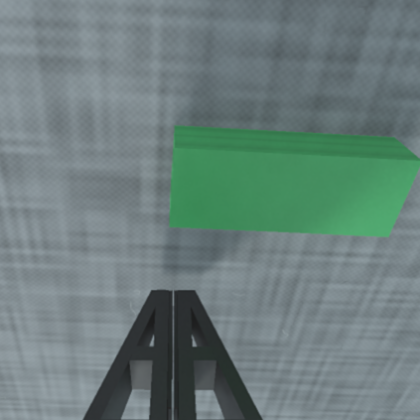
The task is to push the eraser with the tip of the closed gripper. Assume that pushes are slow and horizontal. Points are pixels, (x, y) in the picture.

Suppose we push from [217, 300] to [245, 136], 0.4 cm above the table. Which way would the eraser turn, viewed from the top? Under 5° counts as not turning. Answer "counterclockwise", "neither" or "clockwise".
clockwise
